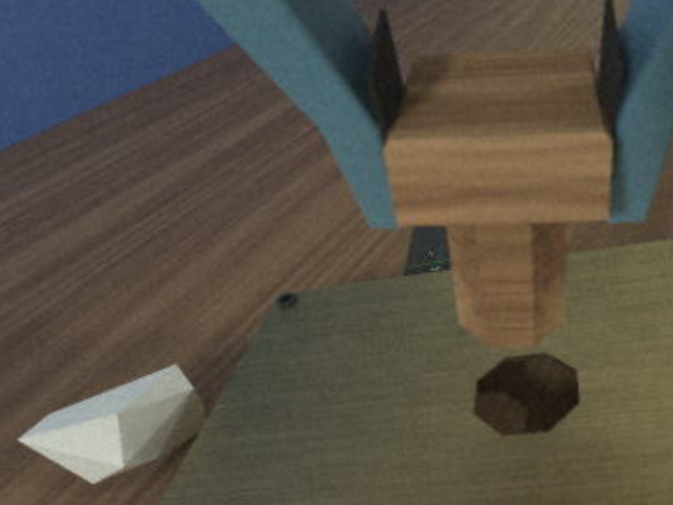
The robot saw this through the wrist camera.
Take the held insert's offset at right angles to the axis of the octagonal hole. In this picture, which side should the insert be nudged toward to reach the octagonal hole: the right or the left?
It should be nudged toward the left.

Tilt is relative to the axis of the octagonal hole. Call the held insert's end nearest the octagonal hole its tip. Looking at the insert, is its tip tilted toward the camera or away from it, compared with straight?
away

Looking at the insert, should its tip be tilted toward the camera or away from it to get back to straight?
toward

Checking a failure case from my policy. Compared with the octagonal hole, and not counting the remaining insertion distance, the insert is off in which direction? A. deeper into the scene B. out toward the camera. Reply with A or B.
B

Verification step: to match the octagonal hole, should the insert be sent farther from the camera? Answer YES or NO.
YES

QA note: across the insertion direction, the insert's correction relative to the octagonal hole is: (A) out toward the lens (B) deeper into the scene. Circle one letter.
B

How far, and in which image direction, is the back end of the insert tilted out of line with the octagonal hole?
7° to the right

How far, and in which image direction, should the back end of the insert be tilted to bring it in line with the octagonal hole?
7° to the left

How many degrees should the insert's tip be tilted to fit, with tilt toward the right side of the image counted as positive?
7°
